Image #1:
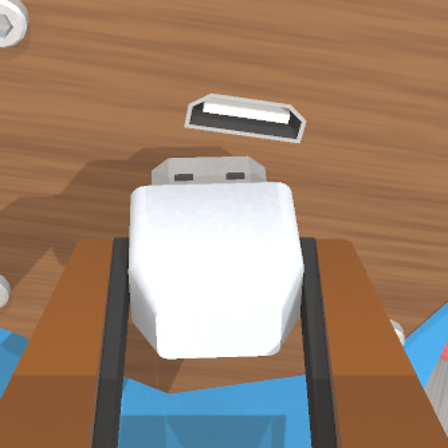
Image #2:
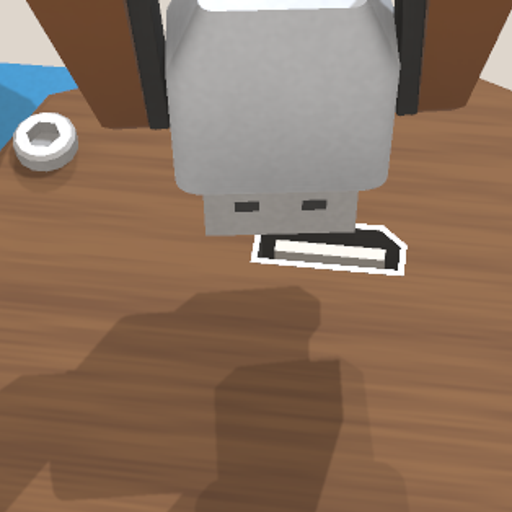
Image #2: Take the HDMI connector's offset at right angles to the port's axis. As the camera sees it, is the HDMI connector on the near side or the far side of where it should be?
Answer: the near side

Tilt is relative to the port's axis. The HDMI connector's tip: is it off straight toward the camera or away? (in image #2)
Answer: Toward, by 3°.

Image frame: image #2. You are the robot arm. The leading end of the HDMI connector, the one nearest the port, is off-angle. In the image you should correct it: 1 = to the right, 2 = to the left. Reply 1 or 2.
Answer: 1

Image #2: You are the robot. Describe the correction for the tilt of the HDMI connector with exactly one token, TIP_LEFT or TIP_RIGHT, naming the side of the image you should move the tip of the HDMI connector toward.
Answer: TIP_RIGHT

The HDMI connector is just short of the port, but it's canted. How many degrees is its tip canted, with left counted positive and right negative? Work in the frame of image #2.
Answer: +2°

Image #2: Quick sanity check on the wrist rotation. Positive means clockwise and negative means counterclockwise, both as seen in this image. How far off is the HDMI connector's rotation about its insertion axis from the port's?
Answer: -10°

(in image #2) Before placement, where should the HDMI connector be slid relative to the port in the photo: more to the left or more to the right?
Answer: It should be slid more to the right.
